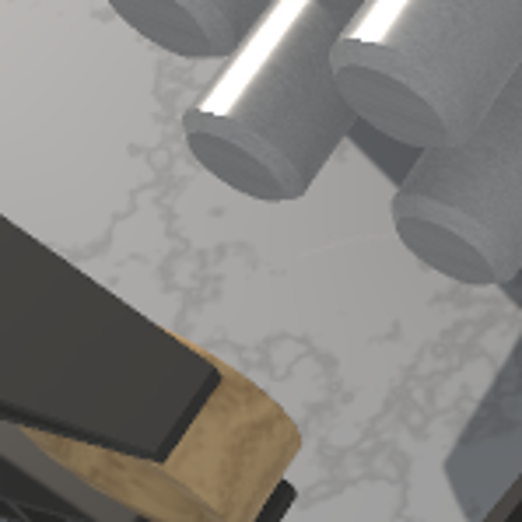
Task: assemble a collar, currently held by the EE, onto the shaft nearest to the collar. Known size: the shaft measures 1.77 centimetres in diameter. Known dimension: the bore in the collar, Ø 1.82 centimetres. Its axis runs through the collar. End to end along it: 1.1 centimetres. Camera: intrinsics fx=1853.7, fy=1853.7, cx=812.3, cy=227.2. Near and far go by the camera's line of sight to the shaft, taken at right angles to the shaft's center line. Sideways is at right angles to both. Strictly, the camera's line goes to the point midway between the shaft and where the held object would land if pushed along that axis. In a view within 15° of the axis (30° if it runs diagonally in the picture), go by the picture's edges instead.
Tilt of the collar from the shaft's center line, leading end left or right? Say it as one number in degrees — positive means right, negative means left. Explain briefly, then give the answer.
Leading end at [195, 381]
10 mm back along its center line: [135, 467]
If it were straight, that would be at [135, 467]
The difference has a component of 0.0 px right
At about 10.68 px/mm, that's 0.0 / 10.68 = 0.0 mm
Its rear end leans asin(0.0 / 10) = 0° that way
Answer: 0
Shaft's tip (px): [391, 107]
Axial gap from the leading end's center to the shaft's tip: 36.7 mm
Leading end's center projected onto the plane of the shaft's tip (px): [389, 102]
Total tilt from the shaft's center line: 0°
